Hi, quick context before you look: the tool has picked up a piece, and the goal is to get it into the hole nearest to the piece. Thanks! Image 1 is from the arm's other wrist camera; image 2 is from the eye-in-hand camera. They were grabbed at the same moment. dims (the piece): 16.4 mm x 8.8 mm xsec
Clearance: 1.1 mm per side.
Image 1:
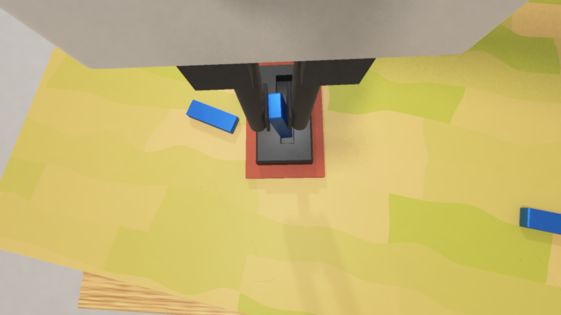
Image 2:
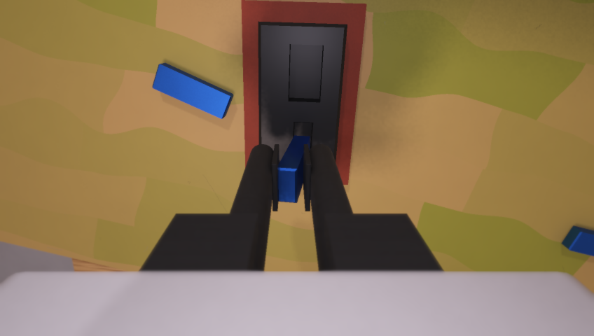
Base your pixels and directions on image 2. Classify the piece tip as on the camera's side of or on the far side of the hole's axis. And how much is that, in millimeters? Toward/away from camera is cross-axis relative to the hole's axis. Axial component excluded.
1.4 mm to the far side

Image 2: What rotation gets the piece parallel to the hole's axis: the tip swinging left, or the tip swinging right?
Left

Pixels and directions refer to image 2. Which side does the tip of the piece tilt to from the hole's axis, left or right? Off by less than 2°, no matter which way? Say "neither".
Right
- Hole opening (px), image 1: (287, 132)
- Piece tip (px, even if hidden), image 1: (286, 128)
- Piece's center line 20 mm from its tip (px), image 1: (282, 120)
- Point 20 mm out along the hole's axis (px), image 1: (286, 125)
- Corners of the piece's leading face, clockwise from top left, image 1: (281, 119), (290, 118), (291, 136), (282, 137)
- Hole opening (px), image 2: (302, 137)
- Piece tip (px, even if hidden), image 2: (302, 149)
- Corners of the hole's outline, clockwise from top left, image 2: (294, 122), (312, 123), (310, 152), (293, 151)
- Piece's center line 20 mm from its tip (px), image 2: (296, 162)
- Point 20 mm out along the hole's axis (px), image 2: (302, 148)
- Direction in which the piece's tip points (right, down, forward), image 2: [0.17, -0.37, 0.91]
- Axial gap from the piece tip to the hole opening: 17.8 mm
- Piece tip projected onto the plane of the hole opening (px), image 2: (302, 139)
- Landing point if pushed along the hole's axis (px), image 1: (287, 134)

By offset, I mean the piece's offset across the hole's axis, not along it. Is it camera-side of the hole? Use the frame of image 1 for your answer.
Yes.

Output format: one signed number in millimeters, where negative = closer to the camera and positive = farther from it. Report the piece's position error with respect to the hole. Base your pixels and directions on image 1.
-1.4
